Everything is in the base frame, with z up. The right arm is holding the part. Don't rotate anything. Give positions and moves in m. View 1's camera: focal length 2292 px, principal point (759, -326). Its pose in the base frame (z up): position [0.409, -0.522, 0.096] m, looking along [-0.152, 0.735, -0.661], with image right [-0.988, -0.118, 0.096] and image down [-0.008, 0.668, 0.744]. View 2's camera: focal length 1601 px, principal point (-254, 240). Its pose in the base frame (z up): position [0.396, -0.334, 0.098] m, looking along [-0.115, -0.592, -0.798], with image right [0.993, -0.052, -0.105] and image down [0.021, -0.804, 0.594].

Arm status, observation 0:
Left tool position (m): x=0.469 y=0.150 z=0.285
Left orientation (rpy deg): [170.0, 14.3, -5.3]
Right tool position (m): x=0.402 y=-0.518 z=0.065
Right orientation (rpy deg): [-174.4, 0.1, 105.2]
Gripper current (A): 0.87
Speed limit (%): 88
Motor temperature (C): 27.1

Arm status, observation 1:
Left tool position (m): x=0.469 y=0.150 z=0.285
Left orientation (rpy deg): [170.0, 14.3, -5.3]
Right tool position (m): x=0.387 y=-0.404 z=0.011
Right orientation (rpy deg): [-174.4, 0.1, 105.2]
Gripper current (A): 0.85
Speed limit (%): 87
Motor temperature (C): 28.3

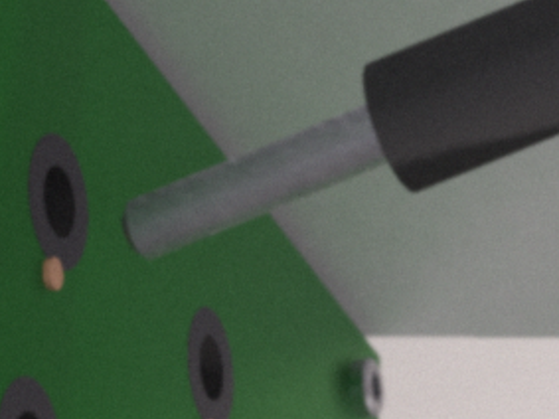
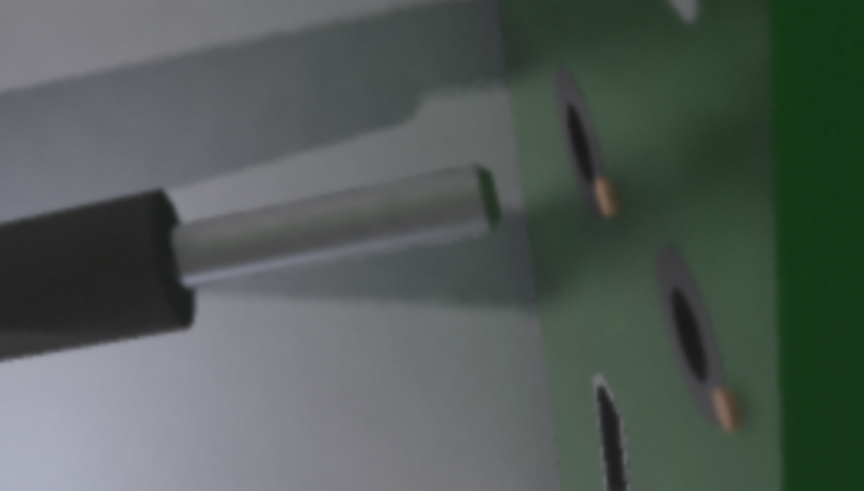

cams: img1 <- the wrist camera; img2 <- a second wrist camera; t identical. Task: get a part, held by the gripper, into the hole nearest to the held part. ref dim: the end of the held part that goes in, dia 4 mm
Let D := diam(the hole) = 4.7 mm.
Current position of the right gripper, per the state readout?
x=0.387 y=-0.404 z=0.011

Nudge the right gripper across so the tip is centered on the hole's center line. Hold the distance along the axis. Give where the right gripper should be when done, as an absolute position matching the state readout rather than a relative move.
x=0.387 y=-0.404 z=0.008

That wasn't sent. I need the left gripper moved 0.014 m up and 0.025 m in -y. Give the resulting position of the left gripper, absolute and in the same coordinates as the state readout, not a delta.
x=0.469 y=0.125 z=0.299
